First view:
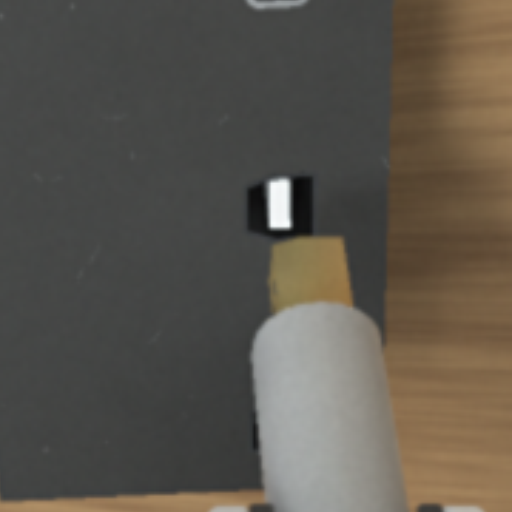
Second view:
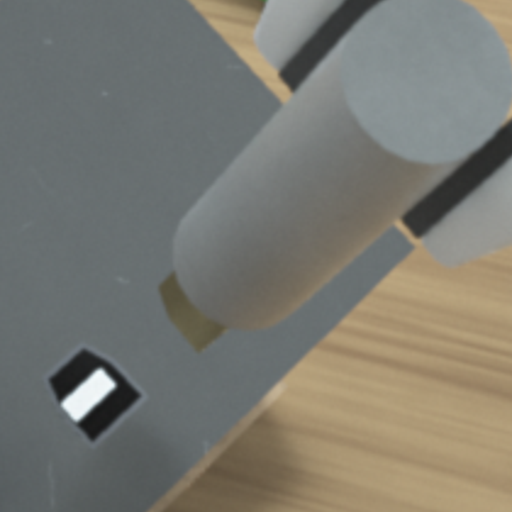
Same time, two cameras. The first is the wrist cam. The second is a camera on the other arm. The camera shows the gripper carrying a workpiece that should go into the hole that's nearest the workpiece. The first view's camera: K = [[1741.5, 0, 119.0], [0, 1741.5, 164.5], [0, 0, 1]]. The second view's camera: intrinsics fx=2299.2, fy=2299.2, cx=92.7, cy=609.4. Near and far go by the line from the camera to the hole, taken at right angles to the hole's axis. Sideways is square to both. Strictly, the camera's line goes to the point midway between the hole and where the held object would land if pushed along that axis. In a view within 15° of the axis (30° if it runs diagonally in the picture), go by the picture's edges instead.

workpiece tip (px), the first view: (304, 261)
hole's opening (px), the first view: (280, 208)
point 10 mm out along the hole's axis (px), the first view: (287, 256)
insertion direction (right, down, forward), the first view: [0.00, -0.51, 0.86]
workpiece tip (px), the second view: (202, 301)
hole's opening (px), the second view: (91, 391)
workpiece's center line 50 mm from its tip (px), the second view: (416, 87)
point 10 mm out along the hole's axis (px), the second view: (133, 350)
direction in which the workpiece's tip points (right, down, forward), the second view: [-0.27, 0.19, 0.94]
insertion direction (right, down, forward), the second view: [-0.41, 0.32, 0.86]
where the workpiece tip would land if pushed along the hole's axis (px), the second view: (125, 376)
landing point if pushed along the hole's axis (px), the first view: (290, 176)
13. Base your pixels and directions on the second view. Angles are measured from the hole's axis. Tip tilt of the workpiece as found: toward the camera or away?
As found, the tip is tilted 12° away from the camera.
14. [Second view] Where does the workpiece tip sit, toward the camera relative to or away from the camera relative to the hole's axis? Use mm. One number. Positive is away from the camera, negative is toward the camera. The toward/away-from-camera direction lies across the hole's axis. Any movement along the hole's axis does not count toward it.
4
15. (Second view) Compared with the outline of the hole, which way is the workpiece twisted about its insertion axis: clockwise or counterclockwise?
It's twisted clockwise.
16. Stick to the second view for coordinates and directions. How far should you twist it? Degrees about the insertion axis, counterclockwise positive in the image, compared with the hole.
+3
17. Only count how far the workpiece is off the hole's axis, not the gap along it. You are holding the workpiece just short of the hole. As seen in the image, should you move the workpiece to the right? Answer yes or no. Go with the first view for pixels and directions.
No
